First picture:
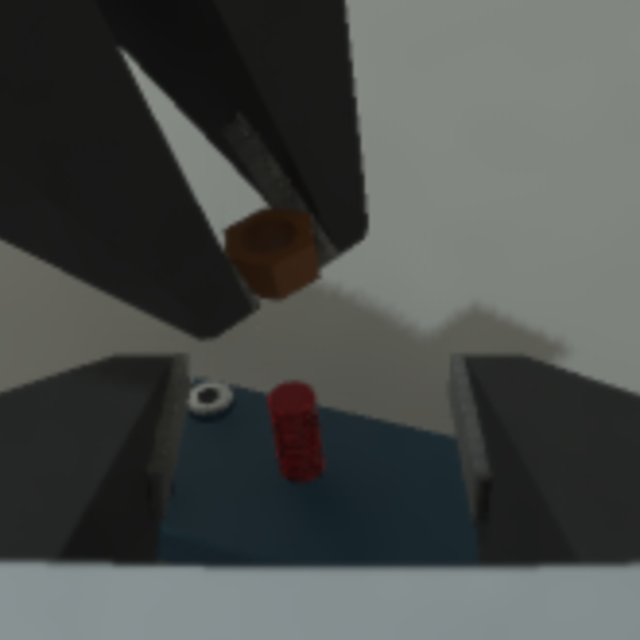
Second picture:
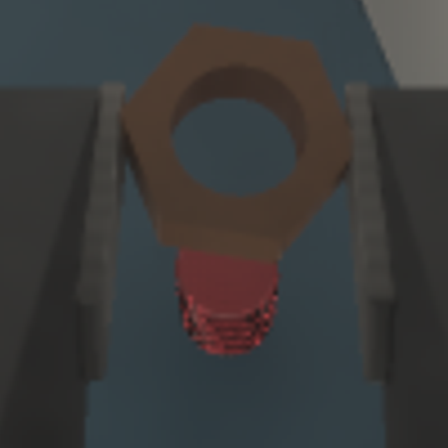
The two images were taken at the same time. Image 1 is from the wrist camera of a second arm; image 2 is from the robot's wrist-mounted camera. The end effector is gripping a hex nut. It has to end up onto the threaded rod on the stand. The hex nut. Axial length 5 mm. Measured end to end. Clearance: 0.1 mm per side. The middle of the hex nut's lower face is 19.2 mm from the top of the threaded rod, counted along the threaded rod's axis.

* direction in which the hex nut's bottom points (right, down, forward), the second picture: [0.01, 0.30, 0.95]
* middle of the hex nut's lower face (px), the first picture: (276, 272)
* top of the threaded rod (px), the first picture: (291, 395)
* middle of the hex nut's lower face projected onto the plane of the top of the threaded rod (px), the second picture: (232, 249)
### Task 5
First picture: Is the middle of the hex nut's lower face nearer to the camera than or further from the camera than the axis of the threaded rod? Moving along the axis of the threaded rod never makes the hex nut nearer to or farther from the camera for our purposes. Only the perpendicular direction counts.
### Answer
nearer
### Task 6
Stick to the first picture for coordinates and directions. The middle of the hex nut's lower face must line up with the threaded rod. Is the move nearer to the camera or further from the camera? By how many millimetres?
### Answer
1.0 mm further
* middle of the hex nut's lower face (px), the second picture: (232, 159)
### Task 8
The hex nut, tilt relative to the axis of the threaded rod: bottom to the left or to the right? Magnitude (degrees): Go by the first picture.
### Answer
3 deg right
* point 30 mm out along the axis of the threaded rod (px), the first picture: (258, 185)
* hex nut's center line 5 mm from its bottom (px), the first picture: (268, 236)
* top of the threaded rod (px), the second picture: (227, 267)
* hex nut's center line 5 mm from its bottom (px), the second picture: (238, 130)
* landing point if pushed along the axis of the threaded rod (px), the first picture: (295, 400)
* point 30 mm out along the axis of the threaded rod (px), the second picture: (224, 117)
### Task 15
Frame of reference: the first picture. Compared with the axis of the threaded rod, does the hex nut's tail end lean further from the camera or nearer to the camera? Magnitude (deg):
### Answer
2 deg nearer
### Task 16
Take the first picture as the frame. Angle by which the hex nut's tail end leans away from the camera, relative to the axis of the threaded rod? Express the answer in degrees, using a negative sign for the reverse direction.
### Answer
-2
